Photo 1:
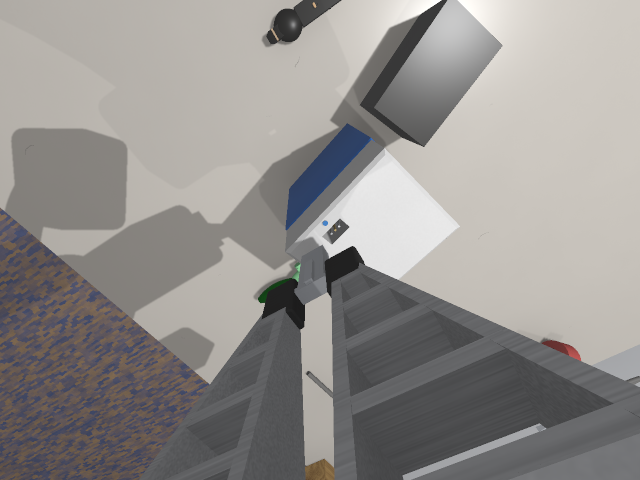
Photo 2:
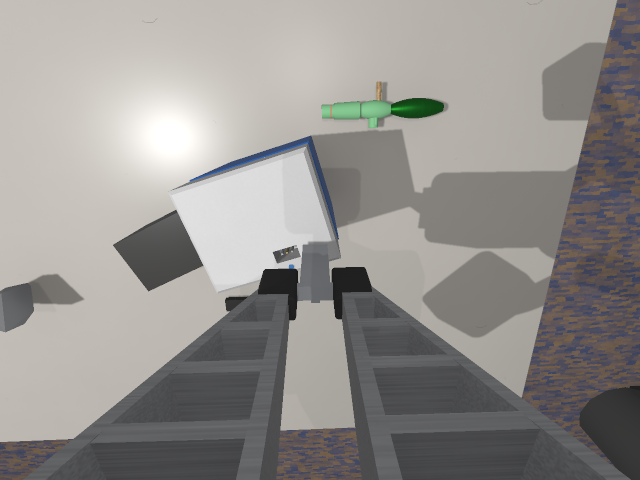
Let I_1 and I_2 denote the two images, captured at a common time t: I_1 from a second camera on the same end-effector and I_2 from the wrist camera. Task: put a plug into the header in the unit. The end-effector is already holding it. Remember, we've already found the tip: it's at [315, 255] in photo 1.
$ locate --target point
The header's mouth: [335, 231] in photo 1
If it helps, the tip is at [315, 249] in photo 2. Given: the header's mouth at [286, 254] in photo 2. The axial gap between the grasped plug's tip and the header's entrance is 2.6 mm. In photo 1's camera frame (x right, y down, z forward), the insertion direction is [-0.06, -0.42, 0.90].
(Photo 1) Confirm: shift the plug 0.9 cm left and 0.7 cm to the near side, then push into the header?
No. That move goes the wrong way. Tilt the plug's tail end 2° right and 6° to the far side, pivoting on its tip. Roll it 17° counterclockwise, as seen from its tail end. Move the plug 0.9 cm right and 0.7 cm to the near side. Then slide it straight in.
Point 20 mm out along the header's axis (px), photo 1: [342, 257]
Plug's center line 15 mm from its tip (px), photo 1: [314, 272]
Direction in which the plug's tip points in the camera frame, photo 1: [0.00, -0.34, 0.94]
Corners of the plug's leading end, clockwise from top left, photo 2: [302, 244], [327, 243], [327, 254], [303, 254]
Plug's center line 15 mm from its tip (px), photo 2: [315, 271]
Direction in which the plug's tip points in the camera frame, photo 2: [-0.01, -0.45, 0.89]
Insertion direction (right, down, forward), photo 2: [-0.01, -0.35, 0.94]
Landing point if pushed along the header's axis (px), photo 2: [315, 246]
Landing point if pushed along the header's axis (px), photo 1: [314, 251]
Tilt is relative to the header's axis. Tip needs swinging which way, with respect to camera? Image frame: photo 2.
Away from the camera.
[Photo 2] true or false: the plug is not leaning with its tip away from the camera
true
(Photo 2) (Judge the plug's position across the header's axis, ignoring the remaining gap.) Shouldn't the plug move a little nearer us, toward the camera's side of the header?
No
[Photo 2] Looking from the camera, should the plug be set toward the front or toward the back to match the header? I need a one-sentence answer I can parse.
It should be set toward the back.
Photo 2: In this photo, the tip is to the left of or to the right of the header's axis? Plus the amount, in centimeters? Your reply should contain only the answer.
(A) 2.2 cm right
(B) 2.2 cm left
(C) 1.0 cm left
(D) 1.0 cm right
D
